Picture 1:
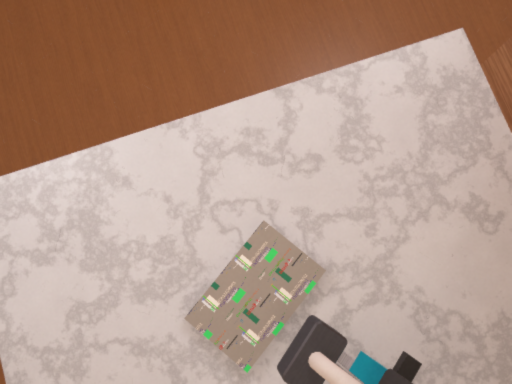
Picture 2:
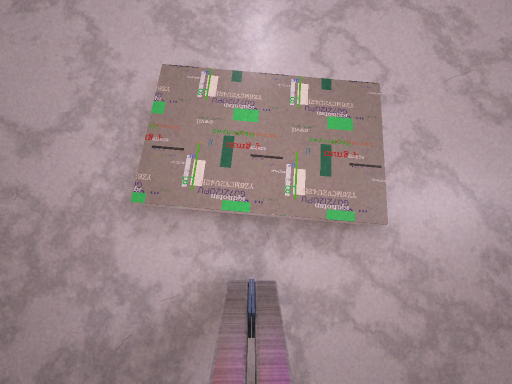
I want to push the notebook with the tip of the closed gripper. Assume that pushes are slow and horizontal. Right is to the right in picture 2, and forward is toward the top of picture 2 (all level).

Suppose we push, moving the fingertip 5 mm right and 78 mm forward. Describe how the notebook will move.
It slides along with almost no turn.
